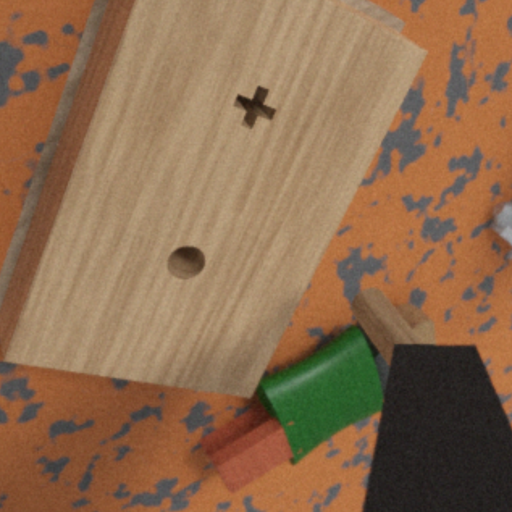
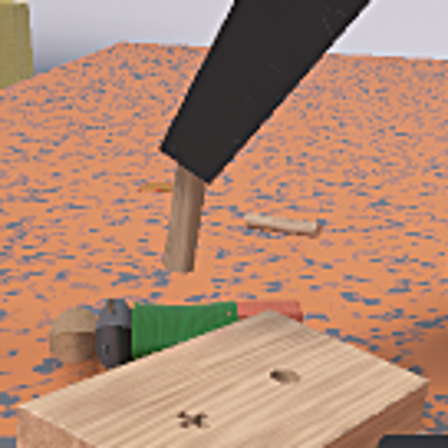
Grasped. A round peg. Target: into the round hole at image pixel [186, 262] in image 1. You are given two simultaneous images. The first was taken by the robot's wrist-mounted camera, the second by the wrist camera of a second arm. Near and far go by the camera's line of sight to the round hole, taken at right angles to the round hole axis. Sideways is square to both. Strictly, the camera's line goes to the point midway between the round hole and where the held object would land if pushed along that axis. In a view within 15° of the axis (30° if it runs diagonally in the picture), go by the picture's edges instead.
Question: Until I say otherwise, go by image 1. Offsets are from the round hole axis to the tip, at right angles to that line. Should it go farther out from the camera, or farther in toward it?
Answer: Farther in toward the camera, 14.6 mm.
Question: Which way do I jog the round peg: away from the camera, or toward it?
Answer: toward
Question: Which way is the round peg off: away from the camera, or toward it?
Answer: away
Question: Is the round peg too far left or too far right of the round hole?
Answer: right
